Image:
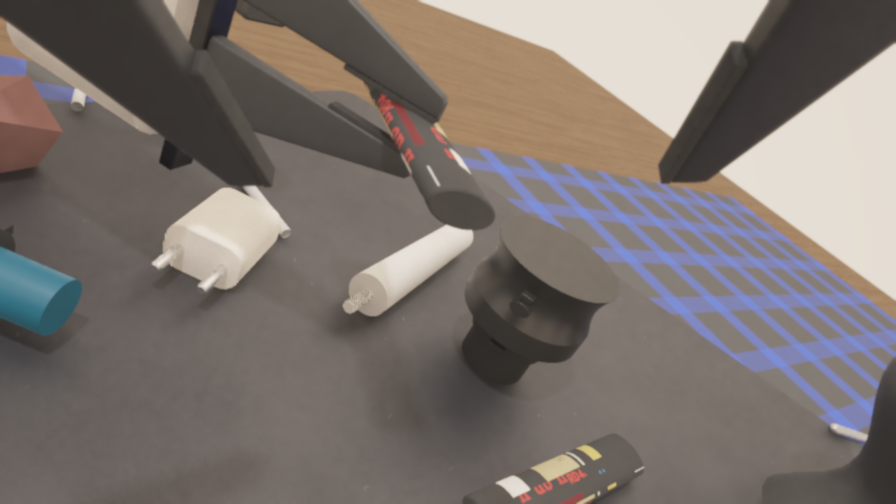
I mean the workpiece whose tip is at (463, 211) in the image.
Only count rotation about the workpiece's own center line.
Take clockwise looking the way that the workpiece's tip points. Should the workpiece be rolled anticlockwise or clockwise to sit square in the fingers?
clockwise
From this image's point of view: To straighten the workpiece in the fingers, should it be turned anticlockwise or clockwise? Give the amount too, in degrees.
anticlockwise, 8 degrees
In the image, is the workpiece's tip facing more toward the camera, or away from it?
toward
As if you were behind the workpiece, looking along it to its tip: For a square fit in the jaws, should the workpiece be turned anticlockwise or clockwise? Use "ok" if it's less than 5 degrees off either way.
clockwise
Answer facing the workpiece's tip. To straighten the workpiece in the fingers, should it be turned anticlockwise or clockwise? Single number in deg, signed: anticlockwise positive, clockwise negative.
8
